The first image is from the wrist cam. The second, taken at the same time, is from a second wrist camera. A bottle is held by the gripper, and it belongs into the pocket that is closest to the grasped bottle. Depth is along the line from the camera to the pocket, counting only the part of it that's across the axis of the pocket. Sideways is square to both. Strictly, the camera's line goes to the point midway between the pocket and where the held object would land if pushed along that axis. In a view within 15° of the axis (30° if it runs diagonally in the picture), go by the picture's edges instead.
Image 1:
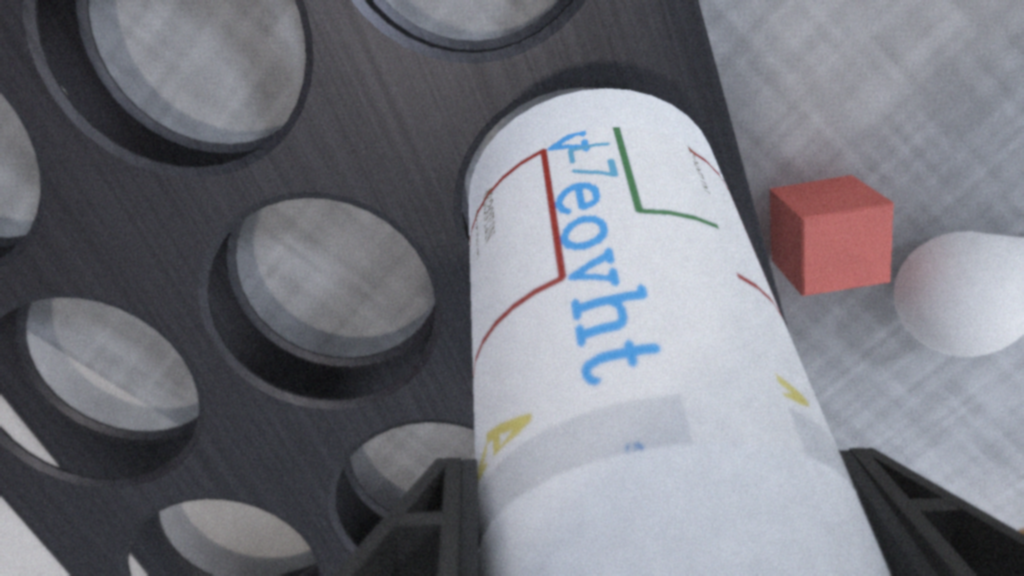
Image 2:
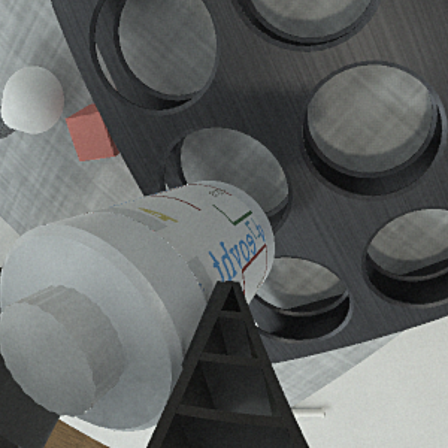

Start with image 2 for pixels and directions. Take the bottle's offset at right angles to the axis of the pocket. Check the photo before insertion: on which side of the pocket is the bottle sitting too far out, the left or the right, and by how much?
The right, 6 mm
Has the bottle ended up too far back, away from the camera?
Yes
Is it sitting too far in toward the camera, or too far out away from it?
Too far out away from it
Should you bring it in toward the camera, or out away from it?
In toward the camera
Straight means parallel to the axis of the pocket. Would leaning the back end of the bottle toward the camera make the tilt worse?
Yes
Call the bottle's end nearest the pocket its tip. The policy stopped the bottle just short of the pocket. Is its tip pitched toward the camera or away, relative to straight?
Its tip is pitched away from the camera.
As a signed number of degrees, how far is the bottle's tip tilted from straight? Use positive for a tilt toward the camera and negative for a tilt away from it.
-17°
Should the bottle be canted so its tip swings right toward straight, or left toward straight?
Left
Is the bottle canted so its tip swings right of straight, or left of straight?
Right
